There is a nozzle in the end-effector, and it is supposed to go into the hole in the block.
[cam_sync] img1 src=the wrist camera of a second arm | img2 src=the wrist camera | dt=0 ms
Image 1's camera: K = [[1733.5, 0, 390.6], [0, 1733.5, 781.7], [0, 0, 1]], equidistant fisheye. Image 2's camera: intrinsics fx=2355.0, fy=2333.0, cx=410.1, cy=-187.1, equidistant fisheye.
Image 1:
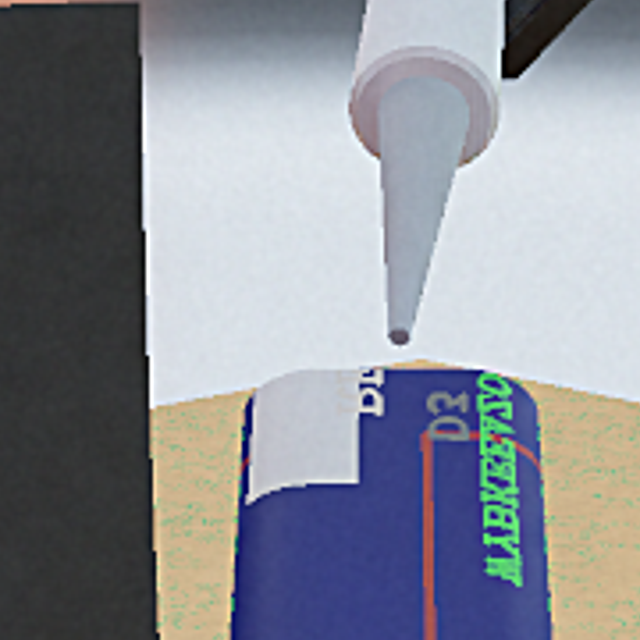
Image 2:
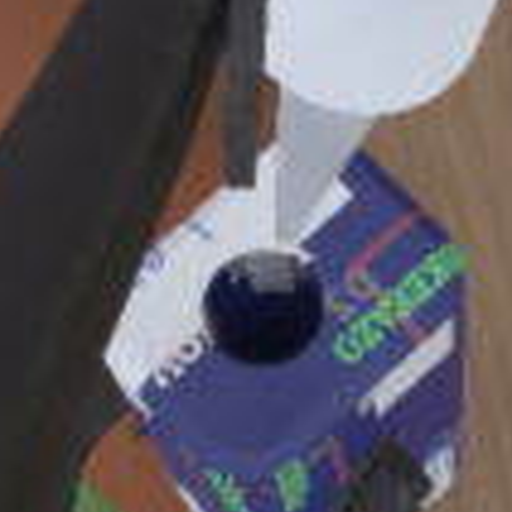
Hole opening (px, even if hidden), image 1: [389, 460]
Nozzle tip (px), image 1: [399, 337]
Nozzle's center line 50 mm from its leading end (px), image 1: [425, 100]
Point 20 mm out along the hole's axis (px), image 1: [389, 305]
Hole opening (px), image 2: [262, 308]
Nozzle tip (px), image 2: [286, 232]
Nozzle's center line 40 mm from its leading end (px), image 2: [346, 43]
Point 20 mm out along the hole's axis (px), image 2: [246, 250]
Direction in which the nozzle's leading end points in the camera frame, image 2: [-0.16, 0.52, 0.84]
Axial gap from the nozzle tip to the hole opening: 19.3 mm
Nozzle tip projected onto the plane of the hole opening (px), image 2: [298, 289]
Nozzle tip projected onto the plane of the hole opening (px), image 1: [399, 487]
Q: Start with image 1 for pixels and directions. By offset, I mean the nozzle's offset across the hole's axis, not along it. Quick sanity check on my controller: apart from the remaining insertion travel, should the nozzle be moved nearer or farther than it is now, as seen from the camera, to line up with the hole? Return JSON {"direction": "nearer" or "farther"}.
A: {"direction": "nearer"}
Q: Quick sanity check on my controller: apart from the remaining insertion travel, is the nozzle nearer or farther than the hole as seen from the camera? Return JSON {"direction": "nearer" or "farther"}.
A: {"direction": "farther"}
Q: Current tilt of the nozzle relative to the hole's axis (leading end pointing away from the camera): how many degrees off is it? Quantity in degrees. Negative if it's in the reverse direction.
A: -10
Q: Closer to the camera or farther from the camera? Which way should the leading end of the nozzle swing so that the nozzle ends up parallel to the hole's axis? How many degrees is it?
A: Farther, 10 degrees
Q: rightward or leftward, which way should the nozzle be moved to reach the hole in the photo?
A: leftward
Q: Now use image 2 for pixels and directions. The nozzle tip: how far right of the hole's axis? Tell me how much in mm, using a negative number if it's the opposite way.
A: 3.9
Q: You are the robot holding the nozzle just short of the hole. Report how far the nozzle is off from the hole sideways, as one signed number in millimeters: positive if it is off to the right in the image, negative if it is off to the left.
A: +3.9 mm
